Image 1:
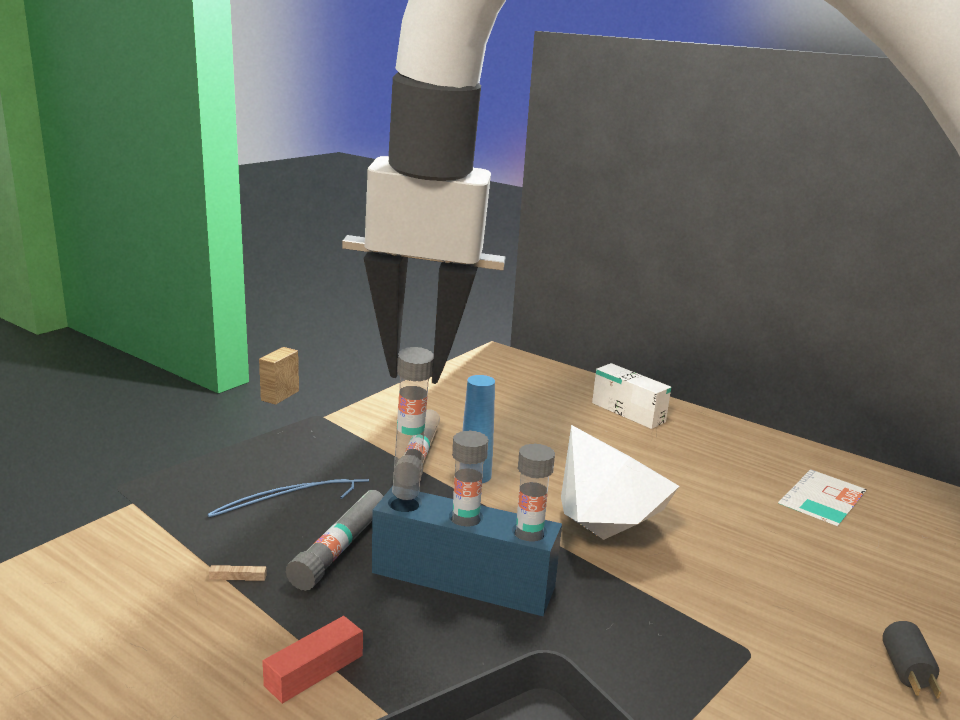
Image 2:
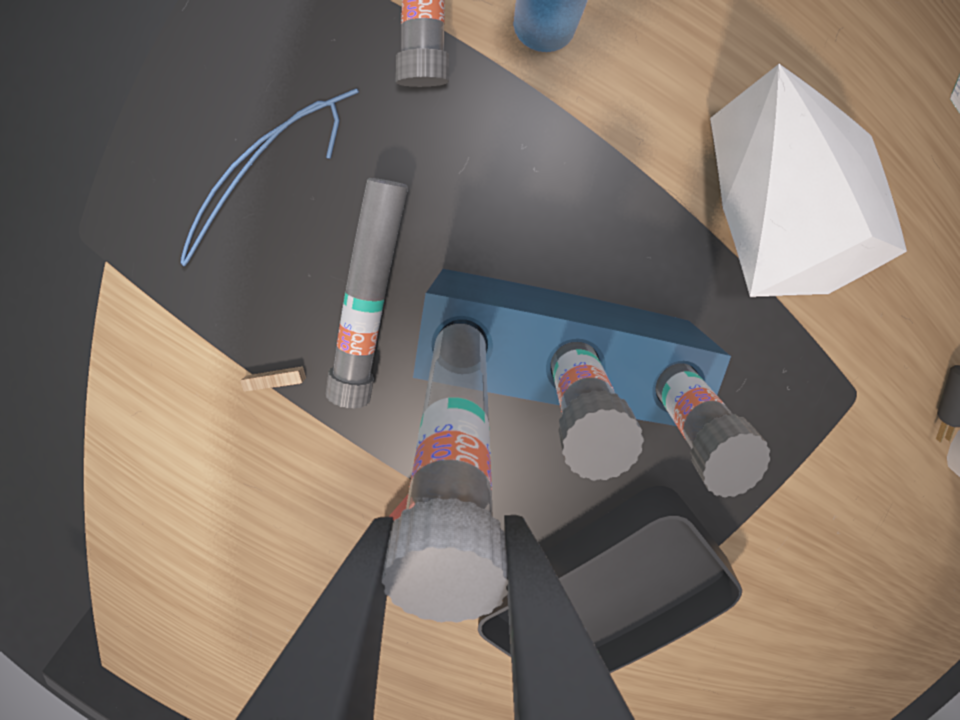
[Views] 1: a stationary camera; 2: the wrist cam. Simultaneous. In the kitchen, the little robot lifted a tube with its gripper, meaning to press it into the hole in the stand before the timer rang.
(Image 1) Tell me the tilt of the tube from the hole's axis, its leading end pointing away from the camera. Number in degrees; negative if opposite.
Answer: 5

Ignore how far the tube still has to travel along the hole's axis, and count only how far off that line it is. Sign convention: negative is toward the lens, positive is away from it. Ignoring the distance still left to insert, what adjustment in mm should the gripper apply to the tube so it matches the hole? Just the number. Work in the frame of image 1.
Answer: -2.2

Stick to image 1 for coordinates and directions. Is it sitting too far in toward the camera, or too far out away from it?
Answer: Too far out away from it

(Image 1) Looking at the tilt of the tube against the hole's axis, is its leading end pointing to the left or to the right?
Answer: Left
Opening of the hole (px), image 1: [405, 502]
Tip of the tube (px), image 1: [405, 492]
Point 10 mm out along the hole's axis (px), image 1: [405, 491]
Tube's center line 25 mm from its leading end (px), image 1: [407, 465]
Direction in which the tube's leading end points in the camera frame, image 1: [-0.10, 0.88, 0.47]
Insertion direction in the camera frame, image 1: [-0.06, 0.92, 0.38]
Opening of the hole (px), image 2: [462, 345]
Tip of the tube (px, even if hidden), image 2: [460, 346]
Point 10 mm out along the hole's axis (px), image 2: [459, 353]
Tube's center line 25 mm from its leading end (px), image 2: [458, 375]
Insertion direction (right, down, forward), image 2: [0.05, -0.35, 0.93]
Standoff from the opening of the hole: 7.5 mm
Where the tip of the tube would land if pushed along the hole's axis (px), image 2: [461, 340]
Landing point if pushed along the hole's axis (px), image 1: [405, 501]

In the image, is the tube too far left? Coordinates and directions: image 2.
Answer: Yes
